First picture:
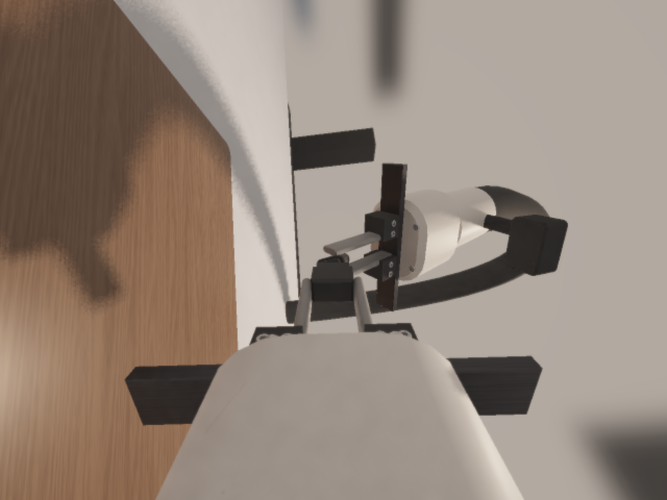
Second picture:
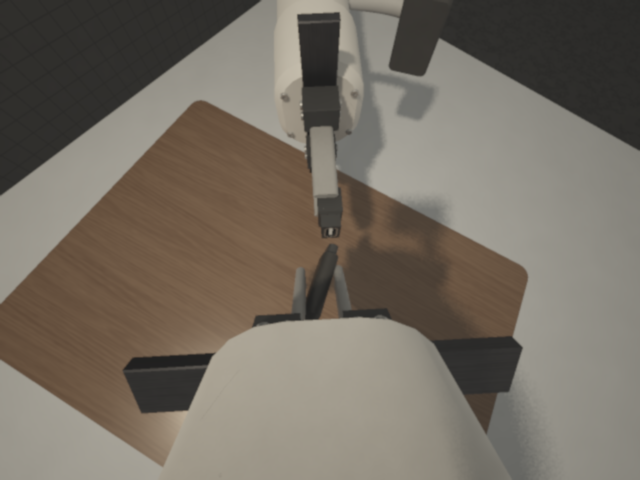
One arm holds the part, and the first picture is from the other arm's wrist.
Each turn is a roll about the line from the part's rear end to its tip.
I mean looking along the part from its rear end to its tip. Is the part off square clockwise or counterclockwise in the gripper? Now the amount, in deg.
Clockwise, 14°
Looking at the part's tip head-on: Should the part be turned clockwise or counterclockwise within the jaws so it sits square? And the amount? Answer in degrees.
Clockwise, 14°
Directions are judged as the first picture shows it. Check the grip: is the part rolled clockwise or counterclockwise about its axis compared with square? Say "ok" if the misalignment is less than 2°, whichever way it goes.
Counterclockwise
